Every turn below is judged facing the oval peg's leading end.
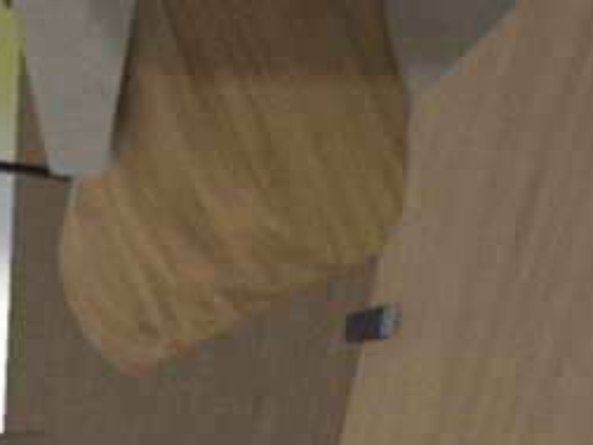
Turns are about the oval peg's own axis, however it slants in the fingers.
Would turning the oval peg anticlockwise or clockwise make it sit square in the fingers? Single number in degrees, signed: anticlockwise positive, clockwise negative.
+31
